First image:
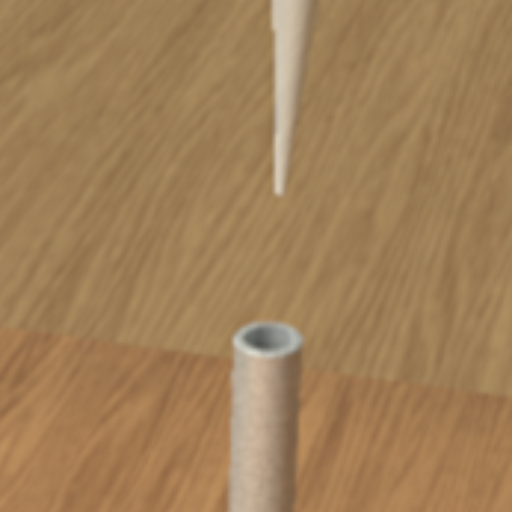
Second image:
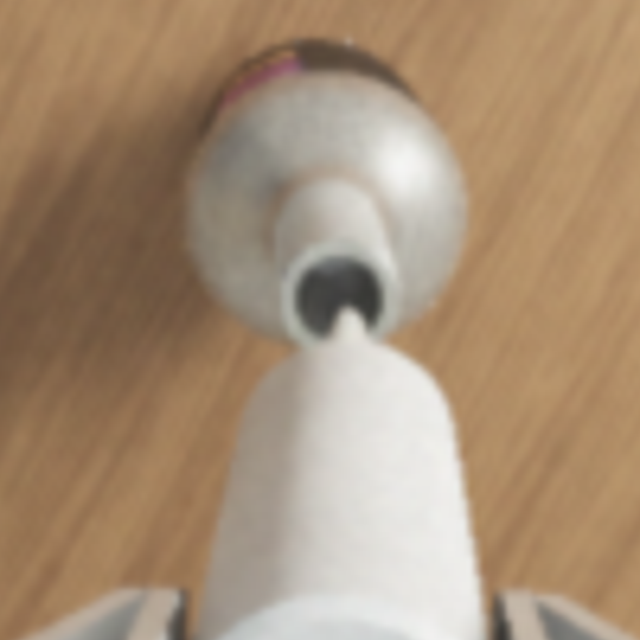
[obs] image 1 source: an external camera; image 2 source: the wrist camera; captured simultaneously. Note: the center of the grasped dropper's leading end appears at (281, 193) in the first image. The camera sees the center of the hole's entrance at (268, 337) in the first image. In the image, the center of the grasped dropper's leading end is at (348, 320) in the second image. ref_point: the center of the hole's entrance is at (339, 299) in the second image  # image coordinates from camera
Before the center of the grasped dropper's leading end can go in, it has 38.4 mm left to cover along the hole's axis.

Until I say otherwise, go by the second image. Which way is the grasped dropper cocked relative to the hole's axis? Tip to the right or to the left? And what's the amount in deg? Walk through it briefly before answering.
Tip at (348, 320)
50 mm back along its center line: (345, 429)
If it were straight, that would be at (368, 429)
The difference has a component of 22.4 px to the left
At about 11.27 px/mm, that's 22.4 / 11.27 = 2.0 mm
Its rear end leans asin(2.0 / 50) = 2° that way, so its tip points to the right
Answer: right, 2 degrees
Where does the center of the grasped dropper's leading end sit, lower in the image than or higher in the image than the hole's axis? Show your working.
Tip at (348, 320), hole at (339, 299)
Gap along the axis ≈ 38.4 mm
Pushed straight in, it lands at (337, 263)
Its miss has a component of 36.2 px toward the top of the picture
Scale that way ≈ 7.64 px/mm
Offset = 36.2 / 7.64 = 4.7 mm
Answer: higher
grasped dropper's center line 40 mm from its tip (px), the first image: (295, 17)
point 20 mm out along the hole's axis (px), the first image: (271, 259)
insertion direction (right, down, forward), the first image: [0.02, 0.82, 0.58]
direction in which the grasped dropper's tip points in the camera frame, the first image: [-0.02, 0.82, 0.57]
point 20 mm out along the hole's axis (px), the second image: (344, 329)
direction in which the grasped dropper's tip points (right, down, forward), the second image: [0.02, 0.01, 1.00]
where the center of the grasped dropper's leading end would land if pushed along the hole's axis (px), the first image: (274, 347)
